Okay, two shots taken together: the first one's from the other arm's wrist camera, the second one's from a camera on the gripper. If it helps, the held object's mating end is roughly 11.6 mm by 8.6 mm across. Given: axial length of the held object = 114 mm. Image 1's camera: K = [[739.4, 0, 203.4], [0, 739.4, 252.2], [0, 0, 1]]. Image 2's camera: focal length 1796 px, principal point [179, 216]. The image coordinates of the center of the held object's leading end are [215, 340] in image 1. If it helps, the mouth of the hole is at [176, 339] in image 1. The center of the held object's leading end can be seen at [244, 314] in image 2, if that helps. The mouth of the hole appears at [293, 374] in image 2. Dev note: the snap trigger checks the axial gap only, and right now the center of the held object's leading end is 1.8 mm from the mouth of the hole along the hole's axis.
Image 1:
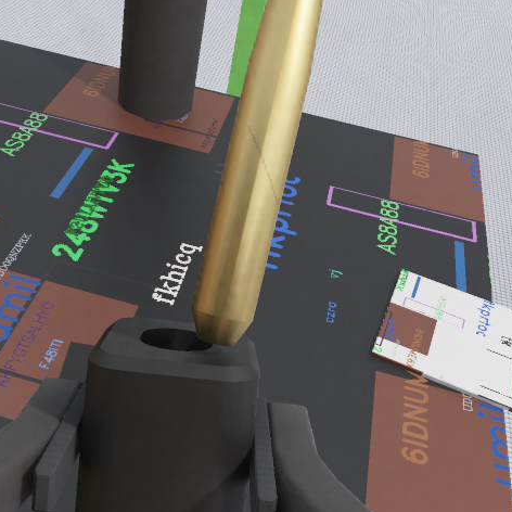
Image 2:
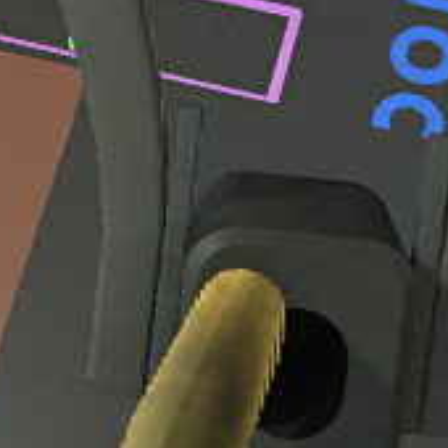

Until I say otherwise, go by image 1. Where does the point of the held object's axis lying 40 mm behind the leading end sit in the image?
[281, 57]
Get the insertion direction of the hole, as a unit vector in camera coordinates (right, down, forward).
[-0.10, 0.99, 0.11]
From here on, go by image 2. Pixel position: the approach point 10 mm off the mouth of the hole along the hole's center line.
[296, 403]
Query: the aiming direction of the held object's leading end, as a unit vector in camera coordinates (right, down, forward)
[0.17, -0.25, 0.95]
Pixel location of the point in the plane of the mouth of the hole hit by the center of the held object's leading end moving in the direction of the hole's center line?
[244, 310]
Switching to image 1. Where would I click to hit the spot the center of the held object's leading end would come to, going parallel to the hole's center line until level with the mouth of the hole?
[214, 353]
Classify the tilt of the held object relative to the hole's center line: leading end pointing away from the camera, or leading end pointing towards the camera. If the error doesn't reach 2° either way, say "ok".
Towards
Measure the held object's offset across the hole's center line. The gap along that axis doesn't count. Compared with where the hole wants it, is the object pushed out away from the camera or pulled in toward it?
Pulled in
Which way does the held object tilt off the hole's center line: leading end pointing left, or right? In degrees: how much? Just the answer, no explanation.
Left, 7°
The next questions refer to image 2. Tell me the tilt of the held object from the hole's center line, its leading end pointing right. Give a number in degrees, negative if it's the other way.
8
